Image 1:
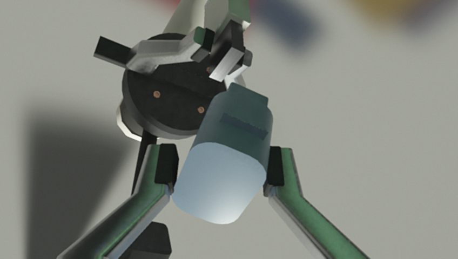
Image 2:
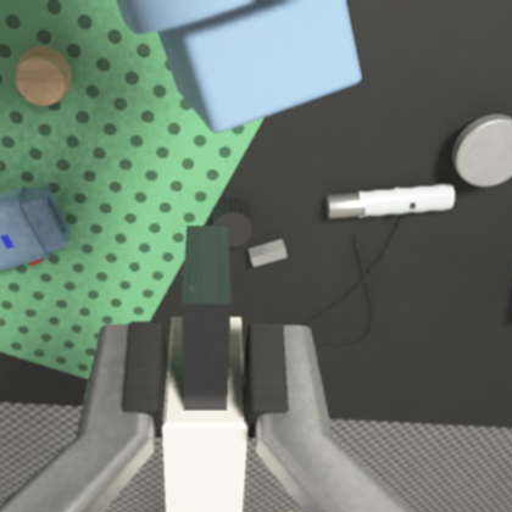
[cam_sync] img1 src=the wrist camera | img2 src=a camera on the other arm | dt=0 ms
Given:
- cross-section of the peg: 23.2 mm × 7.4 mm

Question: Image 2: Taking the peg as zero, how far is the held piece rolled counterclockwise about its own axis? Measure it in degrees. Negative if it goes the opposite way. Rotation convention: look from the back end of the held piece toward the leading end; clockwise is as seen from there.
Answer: 11
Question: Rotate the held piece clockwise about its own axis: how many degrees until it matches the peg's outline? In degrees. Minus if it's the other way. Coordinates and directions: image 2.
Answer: 11
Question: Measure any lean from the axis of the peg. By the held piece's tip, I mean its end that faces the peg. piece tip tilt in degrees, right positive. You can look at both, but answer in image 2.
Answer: 19
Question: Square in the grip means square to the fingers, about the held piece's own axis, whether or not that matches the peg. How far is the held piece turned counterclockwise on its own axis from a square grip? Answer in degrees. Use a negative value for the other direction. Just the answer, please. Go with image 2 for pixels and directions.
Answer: -19
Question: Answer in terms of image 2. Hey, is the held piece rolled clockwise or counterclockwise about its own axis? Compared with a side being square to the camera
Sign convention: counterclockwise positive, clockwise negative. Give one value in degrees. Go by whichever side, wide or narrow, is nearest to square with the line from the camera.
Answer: 10
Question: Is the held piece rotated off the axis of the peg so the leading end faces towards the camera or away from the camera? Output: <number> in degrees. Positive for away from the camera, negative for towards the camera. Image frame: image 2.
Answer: -7
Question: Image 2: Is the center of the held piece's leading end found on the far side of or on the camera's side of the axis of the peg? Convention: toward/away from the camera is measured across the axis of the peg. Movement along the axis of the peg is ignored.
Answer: Camera's side
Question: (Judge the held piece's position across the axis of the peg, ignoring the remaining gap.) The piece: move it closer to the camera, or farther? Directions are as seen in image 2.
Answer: Farther
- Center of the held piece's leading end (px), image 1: [236, 117]
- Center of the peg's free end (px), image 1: [226, 65]
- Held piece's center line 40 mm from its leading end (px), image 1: [217, 180]
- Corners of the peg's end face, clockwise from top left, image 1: [231, 47], [244, 53], [221, 81], [209, 76]
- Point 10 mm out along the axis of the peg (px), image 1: [226, 79]
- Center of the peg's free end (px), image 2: [206, 261]
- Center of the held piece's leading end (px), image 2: [255, 86]
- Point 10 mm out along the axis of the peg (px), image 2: [207, 207]
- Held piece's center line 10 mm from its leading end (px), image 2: [234, 11]
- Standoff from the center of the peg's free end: 29.9 mm
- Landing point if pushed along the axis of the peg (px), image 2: [246, 268]
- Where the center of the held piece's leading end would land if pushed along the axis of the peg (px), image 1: [234, 72]
